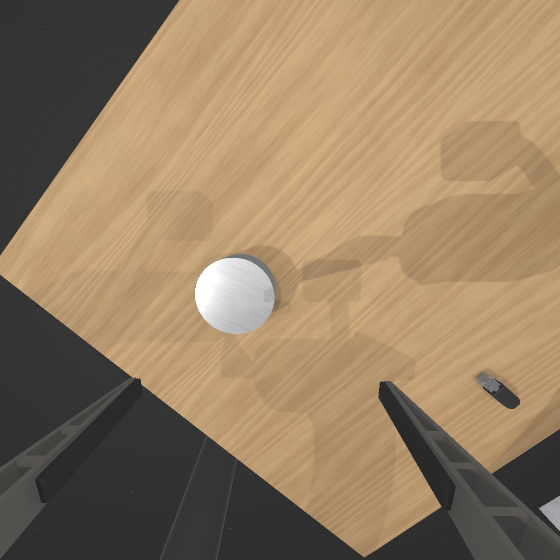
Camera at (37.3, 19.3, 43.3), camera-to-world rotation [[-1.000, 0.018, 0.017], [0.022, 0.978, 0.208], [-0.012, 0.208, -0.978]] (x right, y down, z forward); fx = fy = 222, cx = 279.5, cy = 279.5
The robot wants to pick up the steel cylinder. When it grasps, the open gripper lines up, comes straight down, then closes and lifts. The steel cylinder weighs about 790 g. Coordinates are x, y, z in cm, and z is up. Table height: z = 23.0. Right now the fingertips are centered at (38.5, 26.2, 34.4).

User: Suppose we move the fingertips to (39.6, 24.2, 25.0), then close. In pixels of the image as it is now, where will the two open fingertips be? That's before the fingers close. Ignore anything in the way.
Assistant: (194, 291) and (320, 292)

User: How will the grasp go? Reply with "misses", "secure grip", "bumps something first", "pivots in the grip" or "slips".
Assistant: secure grip

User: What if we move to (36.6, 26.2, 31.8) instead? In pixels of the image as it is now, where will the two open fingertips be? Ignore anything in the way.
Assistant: (202, 354) and (392, 356)

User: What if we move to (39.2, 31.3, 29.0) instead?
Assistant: (188, 397) and (332, 399)

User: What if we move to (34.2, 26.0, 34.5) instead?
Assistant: (235, 381) and (477, 385)

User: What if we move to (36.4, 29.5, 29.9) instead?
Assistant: (220, 383) and (378, 385)
